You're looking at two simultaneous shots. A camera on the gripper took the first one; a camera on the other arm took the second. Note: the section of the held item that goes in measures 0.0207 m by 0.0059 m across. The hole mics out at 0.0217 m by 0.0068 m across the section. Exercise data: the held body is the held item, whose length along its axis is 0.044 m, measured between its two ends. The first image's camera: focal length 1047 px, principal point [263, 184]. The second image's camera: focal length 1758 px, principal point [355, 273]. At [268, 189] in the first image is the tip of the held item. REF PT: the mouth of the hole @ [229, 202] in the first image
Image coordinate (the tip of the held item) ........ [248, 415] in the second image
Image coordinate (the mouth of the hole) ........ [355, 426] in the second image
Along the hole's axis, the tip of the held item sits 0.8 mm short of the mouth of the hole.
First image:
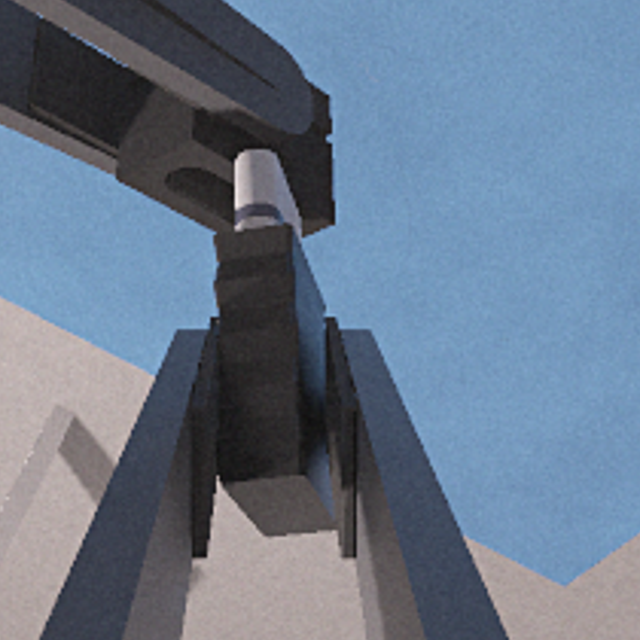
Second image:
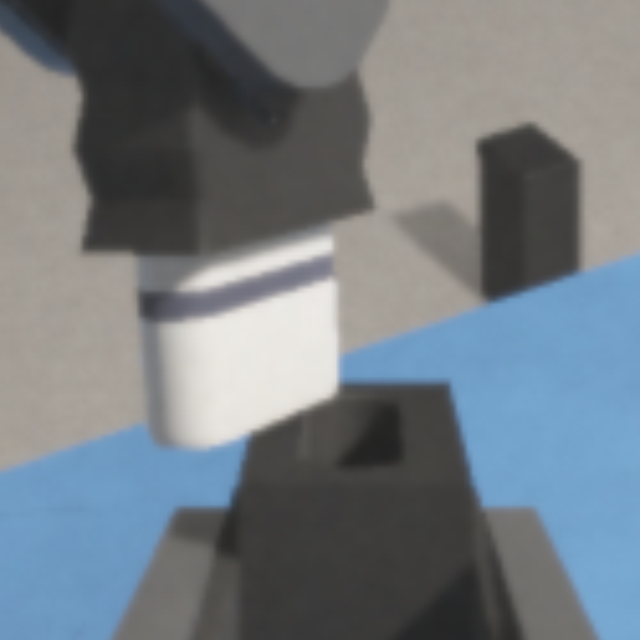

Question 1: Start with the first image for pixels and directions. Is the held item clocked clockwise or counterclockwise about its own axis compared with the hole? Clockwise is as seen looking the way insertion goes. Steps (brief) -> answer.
Across its tip, its midline runs from [249, 192] to [288, 186]
Matched to the hole, that would run from [253, 196] to [283, 181]
So it's rolled about 29° clockwise
So: Clockwise

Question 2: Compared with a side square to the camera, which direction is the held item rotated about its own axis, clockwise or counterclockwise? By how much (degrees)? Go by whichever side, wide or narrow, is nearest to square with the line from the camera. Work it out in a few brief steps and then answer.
Across its tip, its midline runs from [249, 192] to [288, 186]
Square to the camera, that would run from [248, 190] to [288, 188]
So it's rolled about 11° counterclockwise
So: 11 degrees counterclockwise

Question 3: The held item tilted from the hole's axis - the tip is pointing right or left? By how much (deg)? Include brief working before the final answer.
Tip at [268, 189]
30 mm back along its center line: [277, 391]
If it were straight, that would be at [268, 394]
The difference has a component of 9.5 px right
At about 8.08 px/mm, that's 9.5 / 8.08 = 1.2 mm
Its back end leans asin(1.2 / 30) = 2° that way, so its tip points left
So: 2 degrees left

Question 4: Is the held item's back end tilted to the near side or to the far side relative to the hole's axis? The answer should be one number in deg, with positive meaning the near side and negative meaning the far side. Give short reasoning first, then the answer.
If it were straight, the held item would be seen about 58° from end-on
It's seen about 56° from end-on
Its back end leans 58 - 56 = 2° to the near side, so its tip points to the far side
So: 2

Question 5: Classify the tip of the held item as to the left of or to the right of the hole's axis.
Right

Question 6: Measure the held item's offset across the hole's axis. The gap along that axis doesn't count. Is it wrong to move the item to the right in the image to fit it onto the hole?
Yes

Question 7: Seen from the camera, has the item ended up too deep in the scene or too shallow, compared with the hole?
Too shallow

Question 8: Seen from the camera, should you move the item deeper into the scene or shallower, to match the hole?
Deeper

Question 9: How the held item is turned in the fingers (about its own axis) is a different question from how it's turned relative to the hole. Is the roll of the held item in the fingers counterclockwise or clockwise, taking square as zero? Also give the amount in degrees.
13 degrees counterclockwise
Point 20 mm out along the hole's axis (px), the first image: [225, 330]
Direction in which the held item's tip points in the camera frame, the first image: [-0.04, -0.83, 0.56]
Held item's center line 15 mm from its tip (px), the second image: [236, 208]
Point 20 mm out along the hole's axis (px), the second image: [355, 149]
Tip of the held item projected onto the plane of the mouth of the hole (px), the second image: [248, 426]
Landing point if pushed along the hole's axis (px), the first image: [268, 183]
